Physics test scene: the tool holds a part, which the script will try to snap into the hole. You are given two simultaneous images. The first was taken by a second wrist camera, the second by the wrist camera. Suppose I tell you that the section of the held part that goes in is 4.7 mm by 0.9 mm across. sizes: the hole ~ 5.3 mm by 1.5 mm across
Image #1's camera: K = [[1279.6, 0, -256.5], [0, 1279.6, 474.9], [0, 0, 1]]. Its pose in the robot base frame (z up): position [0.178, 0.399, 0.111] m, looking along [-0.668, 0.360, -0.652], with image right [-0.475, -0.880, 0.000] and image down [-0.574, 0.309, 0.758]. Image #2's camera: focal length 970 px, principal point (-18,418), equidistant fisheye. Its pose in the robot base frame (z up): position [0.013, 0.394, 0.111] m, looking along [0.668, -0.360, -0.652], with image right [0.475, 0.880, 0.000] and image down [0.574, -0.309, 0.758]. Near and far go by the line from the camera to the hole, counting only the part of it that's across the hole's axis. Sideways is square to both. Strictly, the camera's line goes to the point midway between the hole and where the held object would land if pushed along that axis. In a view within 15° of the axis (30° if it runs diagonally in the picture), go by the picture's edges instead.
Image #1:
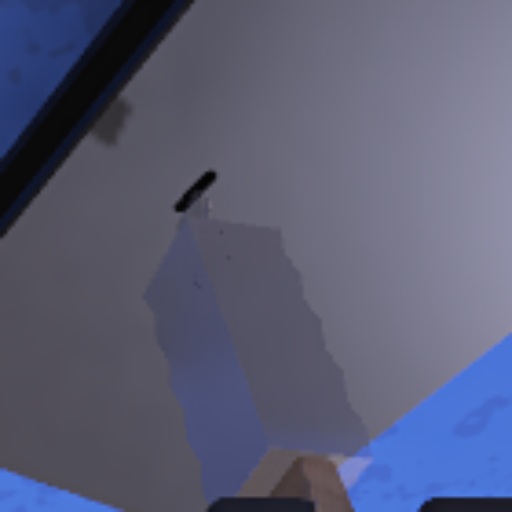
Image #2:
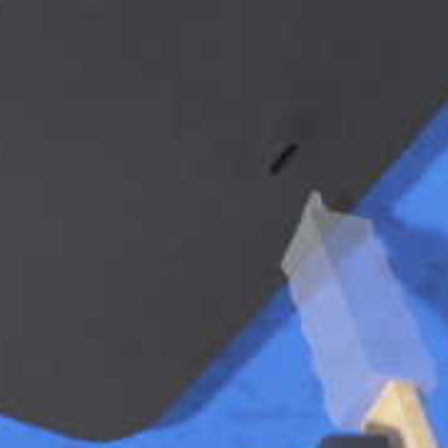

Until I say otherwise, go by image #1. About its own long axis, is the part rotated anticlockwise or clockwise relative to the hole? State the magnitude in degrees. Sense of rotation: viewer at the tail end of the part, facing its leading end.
Anticlockwise, 17°

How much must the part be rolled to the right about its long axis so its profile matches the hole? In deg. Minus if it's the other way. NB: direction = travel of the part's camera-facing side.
17

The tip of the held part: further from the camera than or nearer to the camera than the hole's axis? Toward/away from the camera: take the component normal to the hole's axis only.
Nearer

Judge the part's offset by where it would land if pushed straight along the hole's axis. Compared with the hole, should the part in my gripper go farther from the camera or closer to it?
It should go farther from the camera.

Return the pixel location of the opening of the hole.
(195,191)

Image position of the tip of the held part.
(190,208)

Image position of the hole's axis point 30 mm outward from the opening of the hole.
(280,418)

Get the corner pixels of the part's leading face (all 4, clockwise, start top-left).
(196,188), (205,189), (184,229), (175,227)

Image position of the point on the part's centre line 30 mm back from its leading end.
(279,452)

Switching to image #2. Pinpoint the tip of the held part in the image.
(310,203)

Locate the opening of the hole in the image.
(284,159)

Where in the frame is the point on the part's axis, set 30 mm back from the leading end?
(376,378)

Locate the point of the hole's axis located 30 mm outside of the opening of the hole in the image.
(347,321)

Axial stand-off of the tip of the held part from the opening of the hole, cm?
0.6 cm

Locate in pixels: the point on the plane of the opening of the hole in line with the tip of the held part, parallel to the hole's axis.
(298,176)

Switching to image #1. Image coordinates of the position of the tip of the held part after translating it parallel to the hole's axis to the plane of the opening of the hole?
(176,169)

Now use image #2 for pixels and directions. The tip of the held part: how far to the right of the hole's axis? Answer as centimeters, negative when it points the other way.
0.1

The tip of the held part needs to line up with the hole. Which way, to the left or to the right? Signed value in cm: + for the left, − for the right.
0.1
